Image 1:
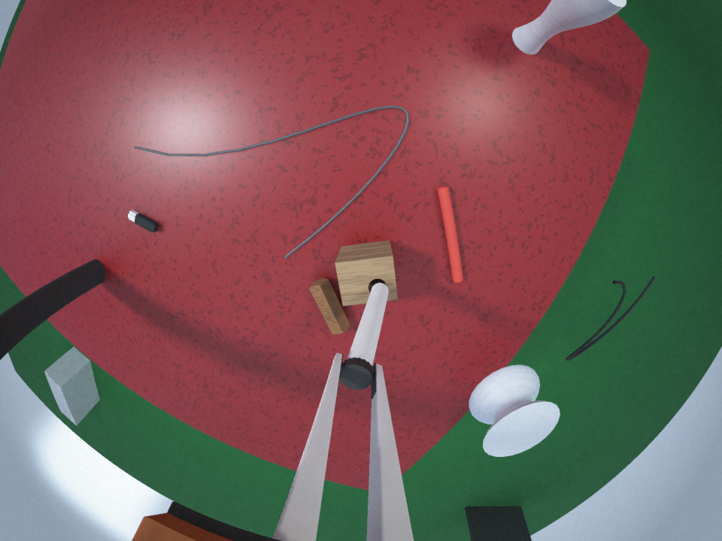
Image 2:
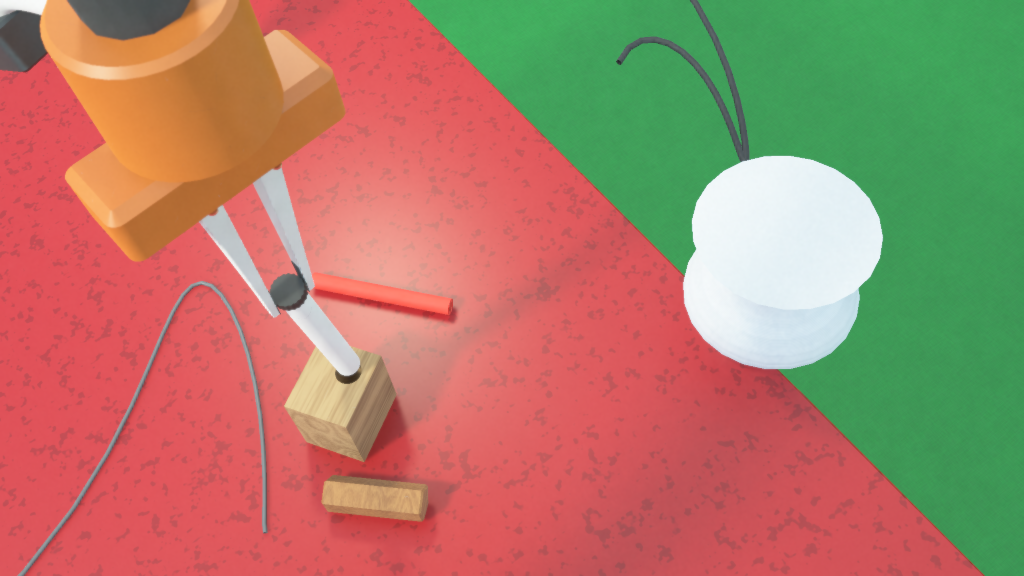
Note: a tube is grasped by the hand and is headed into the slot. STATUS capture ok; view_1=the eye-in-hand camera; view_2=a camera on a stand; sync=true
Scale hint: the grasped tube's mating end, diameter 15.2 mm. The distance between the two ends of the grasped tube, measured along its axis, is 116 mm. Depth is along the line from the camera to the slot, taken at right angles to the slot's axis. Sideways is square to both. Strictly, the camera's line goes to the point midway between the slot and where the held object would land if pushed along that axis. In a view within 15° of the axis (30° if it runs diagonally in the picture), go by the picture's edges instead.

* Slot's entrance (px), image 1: (377, 287)
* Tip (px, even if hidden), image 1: (380, 290)
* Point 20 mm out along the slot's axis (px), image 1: (377, 296)
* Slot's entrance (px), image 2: (348, 371)
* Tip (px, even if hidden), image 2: (348, 364)
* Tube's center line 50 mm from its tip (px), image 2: (324, 335)
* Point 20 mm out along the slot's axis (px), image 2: (341, 357)
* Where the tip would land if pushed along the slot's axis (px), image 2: (350, 369)
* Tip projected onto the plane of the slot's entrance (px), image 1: (380, 287)
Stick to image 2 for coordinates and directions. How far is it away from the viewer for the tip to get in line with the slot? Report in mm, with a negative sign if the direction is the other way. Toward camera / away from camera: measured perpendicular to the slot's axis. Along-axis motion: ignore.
-1.1
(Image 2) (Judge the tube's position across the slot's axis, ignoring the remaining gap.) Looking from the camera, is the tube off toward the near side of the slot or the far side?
Far side
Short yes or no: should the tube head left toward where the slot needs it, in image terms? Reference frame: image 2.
Yes
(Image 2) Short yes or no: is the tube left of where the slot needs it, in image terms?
No
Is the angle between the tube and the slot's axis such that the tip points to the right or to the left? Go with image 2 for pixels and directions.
Right
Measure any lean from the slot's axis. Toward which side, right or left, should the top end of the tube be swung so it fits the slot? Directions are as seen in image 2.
right
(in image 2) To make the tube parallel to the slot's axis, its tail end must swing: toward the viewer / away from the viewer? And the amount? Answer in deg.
Away, 5.0 degrees
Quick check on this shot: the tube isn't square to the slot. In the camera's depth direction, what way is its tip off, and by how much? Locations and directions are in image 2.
Away from the camera, 5.0°
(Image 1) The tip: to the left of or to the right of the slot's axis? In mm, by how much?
Right, 2.3 mm
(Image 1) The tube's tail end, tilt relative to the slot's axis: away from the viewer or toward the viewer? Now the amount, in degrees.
Away, 0.2 degrees
